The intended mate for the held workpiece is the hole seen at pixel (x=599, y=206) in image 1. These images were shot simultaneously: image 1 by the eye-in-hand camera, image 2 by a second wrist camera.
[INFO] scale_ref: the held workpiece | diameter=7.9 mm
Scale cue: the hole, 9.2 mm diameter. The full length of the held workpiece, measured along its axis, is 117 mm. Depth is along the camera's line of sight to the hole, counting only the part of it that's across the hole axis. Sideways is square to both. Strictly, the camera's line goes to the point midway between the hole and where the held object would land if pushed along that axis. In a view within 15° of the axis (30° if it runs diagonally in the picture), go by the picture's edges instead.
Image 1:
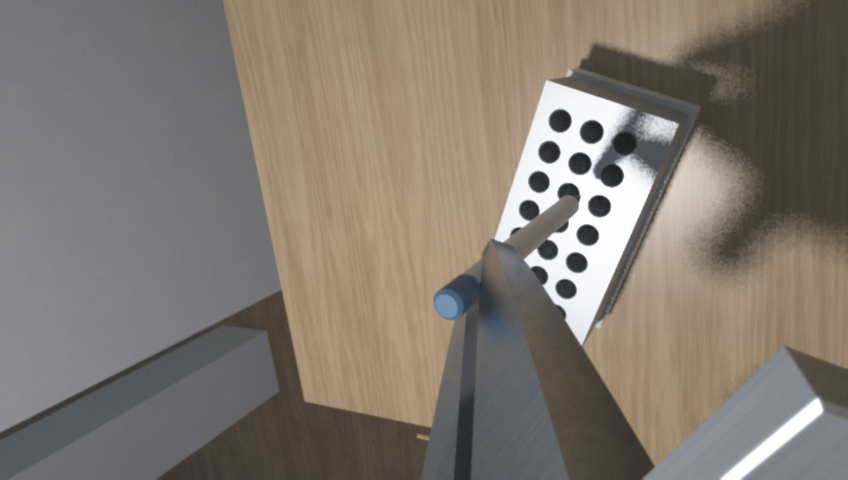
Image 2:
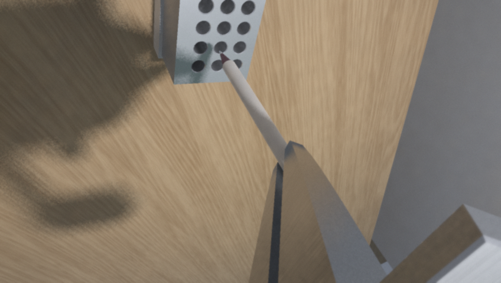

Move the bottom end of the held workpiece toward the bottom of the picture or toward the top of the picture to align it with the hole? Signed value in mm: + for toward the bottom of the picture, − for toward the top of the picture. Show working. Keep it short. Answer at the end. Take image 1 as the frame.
Leading end at (580, 196), hole at (599, 206)
Gap along the axis ≈ 17.0 mm
Pushed straight in, it lands at (591, 187)
Its miss has a component of 17.8 px toward the top of the picture
Scale that way ≈ 2.31 px/mm
Offset = 17.8 / 2.31 = 7.7 mm
=> 7.7
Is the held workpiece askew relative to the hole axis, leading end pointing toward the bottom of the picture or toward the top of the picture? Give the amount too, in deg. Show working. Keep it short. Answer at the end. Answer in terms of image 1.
Leading end at (580, 196)
50 mm back along its center line: (539, 229)
If it were straight, that would be at (539, 229)
The difference has a component of 0.0 px toward the bottom of the picture
At about 2.92 px/mm, that's 0.0 / 2.92 = 0.0 mm
Its tail end leans asin(0.0 / 50) = 0° that way
=> 0 deg
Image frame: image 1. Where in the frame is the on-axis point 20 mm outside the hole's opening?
(587, 218)
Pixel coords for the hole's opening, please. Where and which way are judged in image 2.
(203, 28)
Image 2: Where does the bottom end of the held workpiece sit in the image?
(219, 51)
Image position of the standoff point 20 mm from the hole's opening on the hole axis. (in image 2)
(213, 44)
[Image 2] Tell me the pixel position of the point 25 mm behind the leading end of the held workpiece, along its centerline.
(233, 74)
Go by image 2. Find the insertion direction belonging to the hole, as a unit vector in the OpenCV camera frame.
[-0.38, -0.69, 0.62]
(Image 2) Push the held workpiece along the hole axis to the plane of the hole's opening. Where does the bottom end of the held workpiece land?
(211, 37)
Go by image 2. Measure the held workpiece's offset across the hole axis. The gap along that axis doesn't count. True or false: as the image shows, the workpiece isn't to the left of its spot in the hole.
True
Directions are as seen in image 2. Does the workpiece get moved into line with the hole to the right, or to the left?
left
